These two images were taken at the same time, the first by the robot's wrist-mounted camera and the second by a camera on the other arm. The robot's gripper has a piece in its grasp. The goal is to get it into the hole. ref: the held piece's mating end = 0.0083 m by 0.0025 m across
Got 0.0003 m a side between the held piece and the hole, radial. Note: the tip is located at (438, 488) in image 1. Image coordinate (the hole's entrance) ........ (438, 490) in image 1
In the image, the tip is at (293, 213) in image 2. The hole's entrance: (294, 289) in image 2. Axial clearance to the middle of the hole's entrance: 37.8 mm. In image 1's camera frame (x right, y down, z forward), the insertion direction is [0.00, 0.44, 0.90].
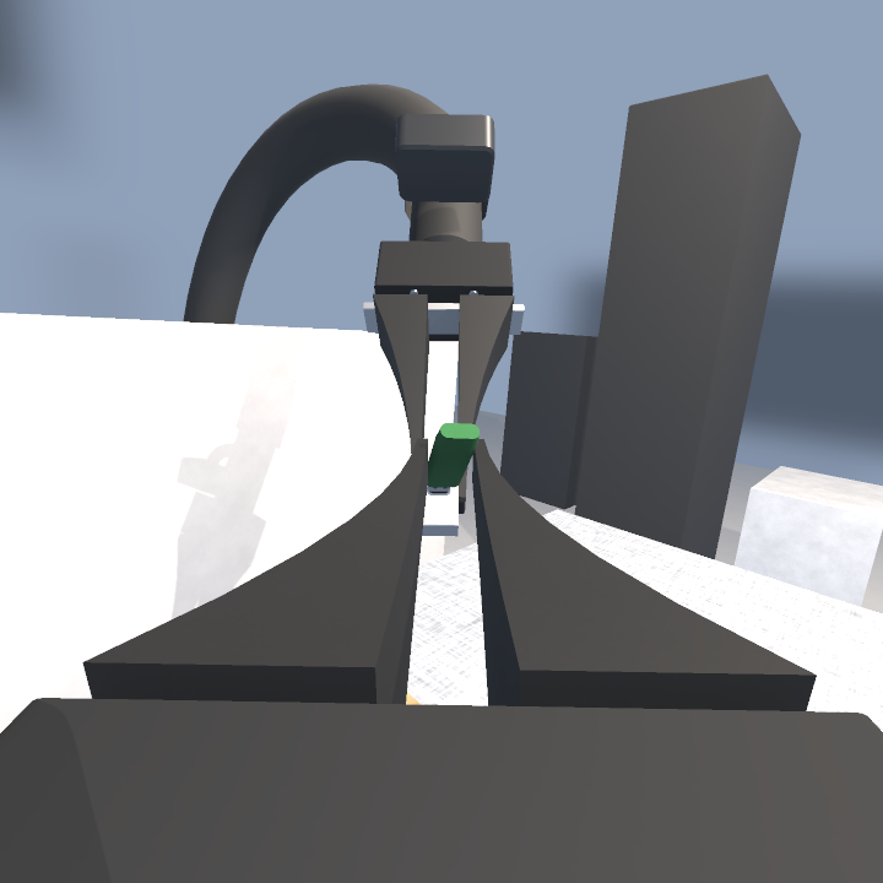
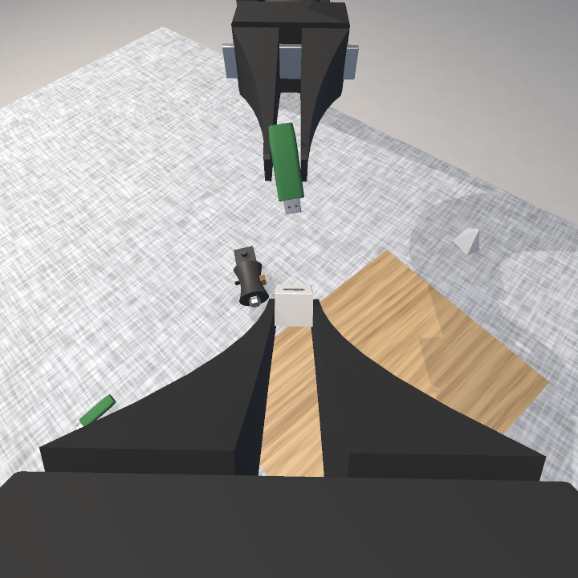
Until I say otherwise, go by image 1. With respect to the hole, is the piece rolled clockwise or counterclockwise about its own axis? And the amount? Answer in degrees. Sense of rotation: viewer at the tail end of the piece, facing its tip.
Counterclockwise, 3.7°
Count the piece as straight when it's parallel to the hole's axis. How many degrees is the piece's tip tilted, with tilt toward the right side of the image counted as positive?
-9.7°
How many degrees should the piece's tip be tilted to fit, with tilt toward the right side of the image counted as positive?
9.7°
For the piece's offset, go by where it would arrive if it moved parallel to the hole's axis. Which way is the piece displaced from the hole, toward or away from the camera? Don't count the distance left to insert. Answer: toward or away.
toward
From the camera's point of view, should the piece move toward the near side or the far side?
Toward the far side.
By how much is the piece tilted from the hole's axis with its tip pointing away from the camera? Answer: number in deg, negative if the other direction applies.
-2.1
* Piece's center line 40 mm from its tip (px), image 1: (458, 435)
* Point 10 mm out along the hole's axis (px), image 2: (294, 269)
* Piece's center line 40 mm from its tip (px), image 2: (281, 131)
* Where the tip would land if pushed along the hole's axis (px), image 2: (292, 284)
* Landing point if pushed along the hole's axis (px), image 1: (439, 520)
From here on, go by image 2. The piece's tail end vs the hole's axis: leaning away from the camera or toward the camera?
Toward
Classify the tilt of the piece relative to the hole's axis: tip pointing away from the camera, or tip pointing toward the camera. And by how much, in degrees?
Away, 2.6°
